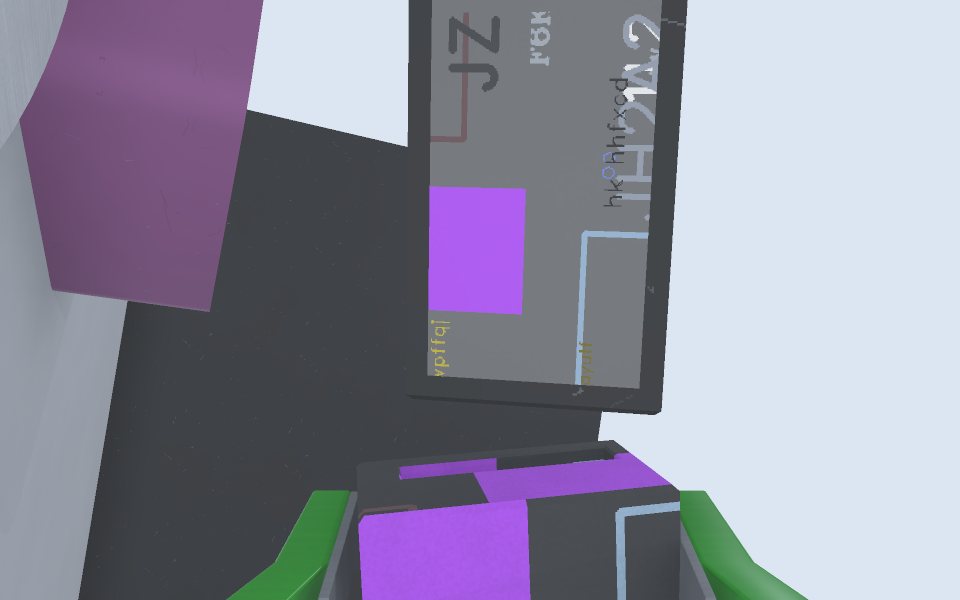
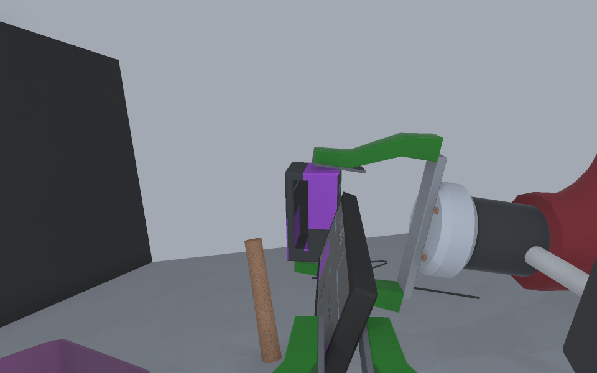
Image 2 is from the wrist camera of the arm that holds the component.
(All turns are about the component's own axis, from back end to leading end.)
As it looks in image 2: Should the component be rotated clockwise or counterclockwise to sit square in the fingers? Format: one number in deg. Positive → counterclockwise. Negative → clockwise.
+19

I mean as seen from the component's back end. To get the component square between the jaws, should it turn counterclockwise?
Yes

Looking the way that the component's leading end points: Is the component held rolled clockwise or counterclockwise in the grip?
Clockwise
